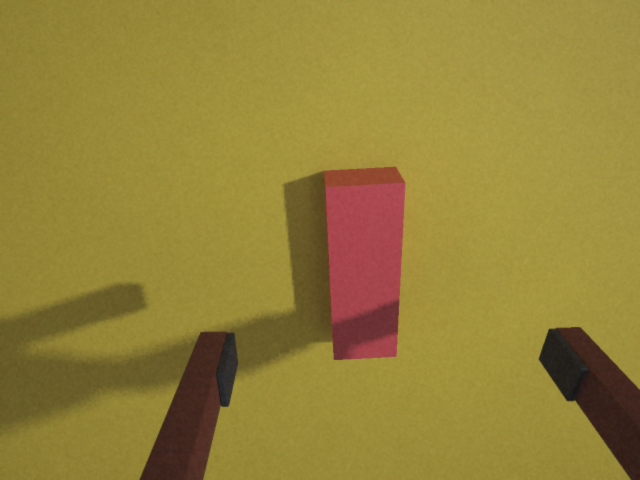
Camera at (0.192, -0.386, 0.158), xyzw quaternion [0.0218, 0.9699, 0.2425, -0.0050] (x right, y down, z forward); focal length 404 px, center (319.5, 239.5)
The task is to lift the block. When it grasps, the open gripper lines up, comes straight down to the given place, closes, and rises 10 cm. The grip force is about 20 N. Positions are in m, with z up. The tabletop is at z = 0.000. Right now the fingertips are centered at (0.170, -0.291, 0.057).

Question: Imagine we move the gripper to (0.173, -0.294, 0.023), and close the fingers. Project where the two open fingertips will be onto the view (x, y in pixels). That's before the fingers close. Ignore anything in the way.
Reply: (240, 282) and (494, 279)

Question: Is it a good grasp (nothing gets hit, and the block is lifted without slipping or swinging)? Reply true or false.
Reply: false

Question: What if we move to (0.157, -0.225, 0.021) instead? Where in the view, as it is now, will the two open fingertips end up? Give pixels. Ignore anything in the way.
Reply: (293, 398) and (502, 394)

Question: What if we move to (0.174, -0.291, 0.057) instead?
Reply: (225, 348) and (531, 344)

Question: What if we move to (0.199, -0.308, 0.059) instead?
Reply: (133, 314) and (465, 311)

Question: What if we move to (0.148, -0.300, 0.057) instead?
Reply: (302, 323) and (617, 319)

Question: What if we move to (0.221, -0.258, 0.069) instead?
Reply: (94, 452) and (391, 446)
